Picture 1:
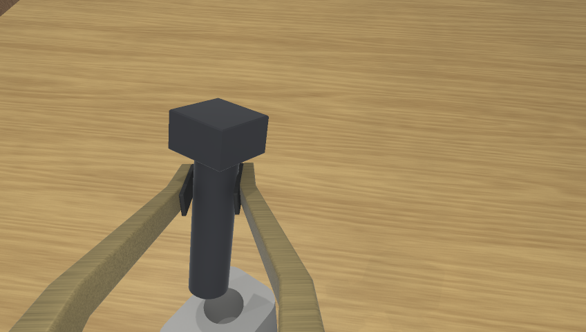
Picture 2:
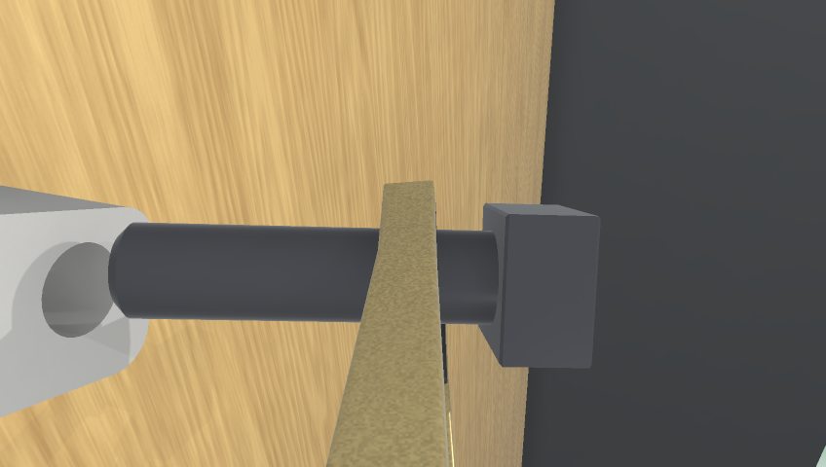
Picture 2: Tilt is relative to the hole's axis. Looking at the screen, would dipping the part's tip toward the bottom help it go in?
No
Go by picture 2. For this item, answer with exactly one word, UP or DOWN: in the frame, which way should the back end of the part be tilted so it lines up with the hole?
DOWN
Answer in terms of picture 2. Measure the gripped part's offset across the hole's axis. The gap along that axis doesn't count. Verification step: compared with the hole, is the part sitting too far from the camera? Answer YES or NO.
NO
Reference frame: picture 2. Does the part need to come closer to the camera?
No.
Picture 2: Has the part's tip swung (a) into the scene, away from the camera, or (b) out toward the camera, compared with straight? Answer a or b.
b
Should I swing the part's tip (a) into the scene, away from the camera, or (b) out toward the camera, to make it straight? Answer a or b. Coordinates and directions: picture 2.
a
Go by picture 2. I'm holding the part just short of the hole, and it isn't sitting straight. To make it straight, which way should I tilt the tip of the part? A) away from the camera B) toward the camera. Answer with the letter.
A
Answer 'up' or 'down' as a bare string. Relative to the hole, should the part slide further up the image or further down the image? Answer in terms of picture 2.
down
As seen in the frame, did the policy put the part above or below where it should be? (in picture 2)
Above
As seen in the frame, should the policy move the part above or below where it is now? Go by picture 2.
Below
